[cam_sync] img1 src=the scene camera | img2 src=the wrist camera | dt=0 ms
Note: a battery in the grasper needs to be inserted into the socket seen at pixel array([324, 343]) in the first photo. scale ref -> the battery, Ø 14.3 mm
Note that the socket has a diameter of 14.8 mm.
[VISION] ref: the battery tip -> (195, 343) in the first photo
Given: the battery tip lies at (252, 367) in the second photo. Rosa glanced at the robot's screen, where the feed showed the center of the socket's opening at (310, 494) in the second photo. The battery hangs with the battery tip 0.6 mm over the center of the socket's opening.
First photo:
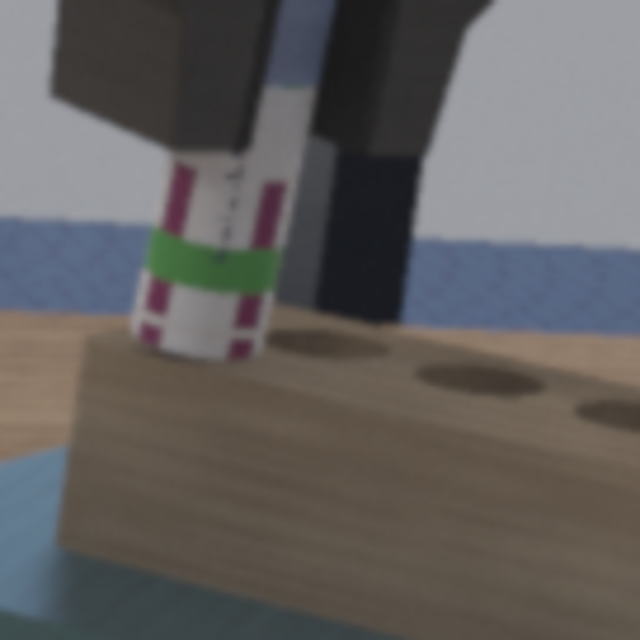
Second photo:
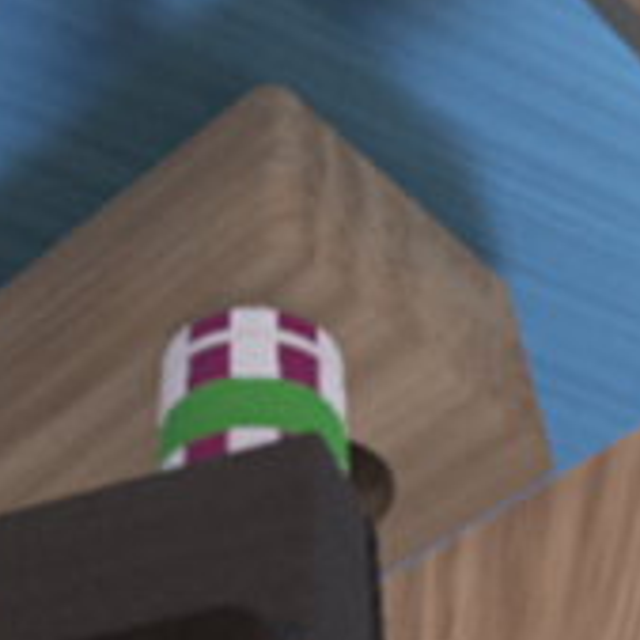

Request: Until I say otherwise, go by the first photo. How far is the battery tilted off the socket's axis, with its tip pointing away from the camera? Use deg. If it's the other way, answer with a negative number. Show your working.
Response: If it were straight, the battery would be seen about 78° from end-on
It's seen about 76° from end-on
Its rear end leans 78 - 76 = 2° toward the camera, so its tip points away from the camera
So: +2
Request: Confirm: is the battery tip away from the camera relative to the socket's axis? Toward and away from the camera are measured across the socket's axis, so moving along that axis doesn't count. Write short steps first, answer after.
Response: The first photo: tip at (195, 343), socket at (324, 343)
The second photo: tip at (252, 367), socket at (310, 494)
Let g be the gap along the axis, d the offset away from the first photo's camera, and s the offset to the right in the first photo
s ≈ -14.0 mm
In the first photo it looks -1.4 mm out along the axis: 0.98 g + 0.21 d = -1.4
In the second photo it looks -3.6 mm across the axis (right is positive): 0.93 d - 0.36 s = -3.6
Solving: g = 0.6 mm, d = -9.3 mm
So: no
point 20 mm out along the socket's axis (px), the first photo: (349, 165)
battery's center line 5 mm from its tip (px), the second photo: (252, 415)
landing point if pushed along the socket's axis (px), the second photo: (252, 362)
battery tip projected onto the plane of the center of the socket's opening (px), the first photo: (194, 348)
